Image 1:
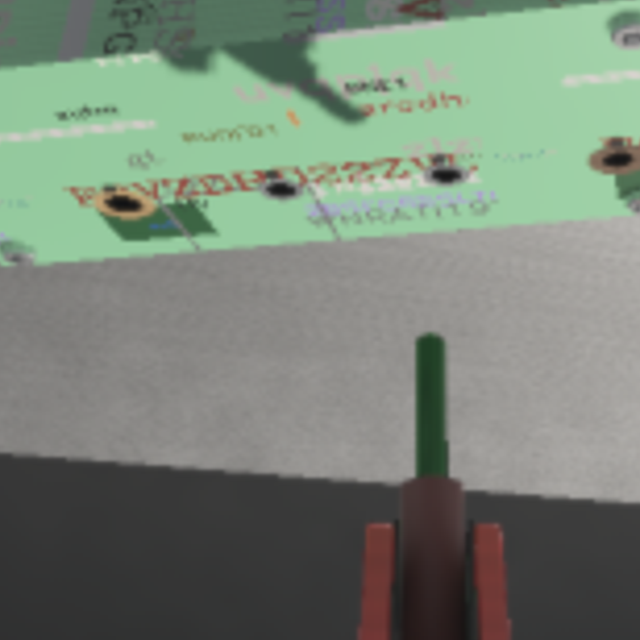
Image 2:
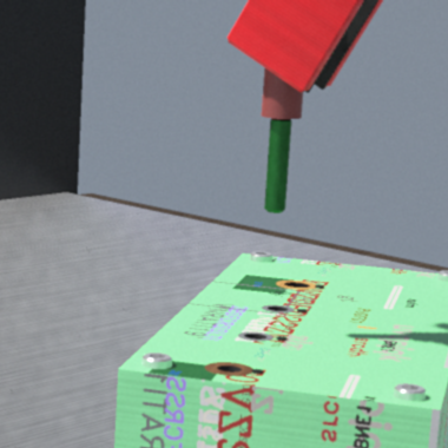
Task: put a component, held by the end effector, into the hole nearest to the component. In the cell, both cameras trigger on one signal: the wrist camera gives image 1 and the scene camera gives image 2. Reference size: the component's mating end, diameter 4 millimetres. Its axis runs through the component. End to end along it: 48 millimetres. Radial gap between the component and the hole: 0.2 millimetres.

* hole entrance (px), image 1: [446, 175]
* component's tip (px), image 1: [430, 337]
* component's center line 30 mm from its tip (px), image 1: [433, 596]
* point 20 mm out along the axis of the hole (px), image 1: [447, 310]
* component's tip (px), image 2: [274, 211]
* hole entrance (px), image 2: [255, 336]
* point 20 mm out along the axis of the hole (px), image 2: [262, 234]
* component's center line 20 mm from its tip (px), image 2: [282, 105]
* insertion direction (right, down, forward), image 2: [-0.04, 0.97, 0.22]
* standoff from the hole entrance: 24.1 mm
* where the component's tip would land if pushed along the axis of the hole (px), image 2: [265, 334]
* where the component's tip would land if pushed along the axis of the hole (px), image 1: [429, 171]
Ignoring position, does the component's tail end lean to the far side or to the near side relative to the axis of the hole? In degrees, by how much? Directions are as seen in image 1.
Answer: 0°
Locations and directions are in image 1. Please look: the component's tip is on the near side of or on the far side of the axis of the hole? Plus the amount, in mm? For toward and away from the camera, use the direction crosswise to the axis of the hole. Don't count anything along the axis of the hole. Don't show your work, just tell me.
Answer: near side, 1.2 mm
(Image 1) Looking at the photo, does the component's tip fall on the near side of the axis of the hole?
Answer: yes
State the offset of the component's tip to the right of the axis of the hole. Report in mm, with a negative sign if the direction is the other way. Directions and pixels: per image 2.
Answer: 1.9
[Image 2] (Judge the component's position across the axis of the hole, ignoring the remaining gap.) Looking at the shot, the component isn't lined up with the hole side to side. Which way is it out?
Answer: Right
